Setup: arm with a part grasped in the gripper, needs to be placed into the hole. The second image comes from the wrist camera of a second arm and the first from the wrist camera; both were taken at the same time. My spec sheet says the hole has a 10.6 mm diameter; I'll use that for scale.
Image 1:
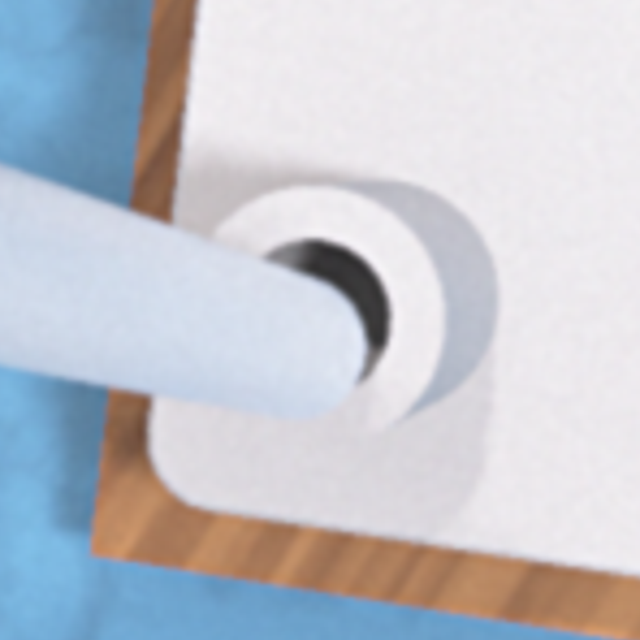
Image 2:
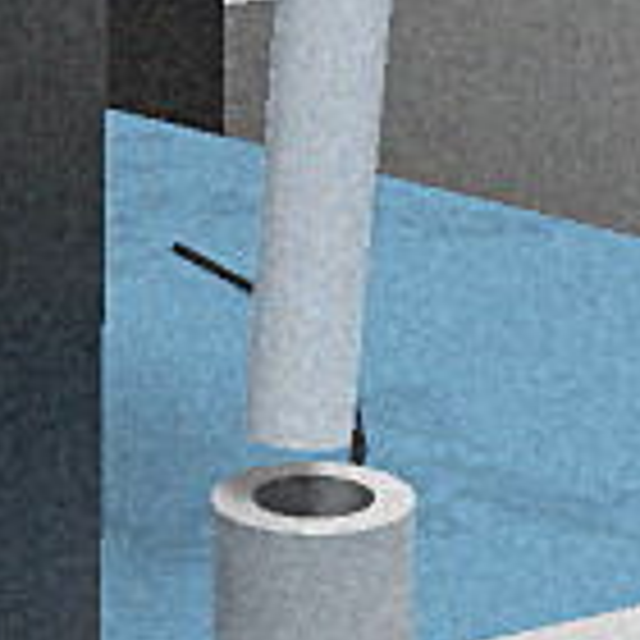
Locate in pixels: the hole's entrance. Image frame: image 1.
(312, 318)
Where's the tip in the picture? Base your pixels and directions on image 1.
(294, 348)
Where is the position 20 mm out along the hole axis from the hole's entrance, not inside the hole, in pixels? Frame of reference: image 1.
(249, 338)
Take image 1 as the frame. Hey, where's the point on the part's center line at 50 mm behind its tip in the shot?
(57, 282)
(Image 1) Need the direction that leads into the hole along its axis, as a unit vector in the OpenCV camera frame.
[0.30, -0.05, 0.95]
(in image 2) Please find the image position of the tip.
(297, 437)
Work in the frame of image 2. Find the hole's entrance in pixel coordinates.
(313, 496)
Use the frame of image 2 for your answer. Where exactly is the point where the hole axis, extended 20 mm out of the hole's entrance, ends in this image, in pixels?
(313, 270)
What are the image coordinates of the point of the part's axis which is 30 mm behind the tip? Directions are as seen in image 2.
(326, 81)
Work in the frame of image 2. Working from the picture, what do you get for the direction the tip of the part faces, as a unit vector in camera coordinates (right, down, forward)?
[-0.06, 0.98, 0.17]
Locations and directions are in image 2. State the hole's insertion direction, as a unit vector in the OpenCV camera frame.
[0.03, 0.96, 0.28]
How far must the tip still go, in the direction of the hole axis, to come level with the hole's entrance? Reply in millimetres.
5.7 mm
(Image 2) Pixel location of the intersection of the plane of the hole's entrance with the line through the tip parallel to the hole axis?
(297, 499)
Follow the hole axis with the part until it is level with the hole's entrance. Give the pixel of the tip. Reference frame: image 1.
(310, 342)
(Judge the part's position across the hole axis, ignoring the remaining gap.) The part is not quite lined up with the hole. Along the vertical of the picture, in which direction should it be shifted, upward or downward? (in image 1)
Upward
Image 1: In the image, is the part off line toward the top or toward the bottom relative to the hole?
Toward the bottom
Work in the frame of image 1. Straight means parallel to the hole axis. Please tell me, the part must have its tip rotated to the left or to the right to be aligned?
To the left.
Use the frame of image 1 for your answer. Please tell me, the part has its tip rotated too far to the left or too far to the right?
Too far to the right.
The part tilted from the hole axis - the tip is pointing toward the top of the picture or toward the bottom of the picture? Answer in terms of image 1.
down
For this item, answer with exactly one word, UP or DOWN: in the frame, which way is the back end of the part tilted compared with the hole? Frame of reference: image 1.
UP
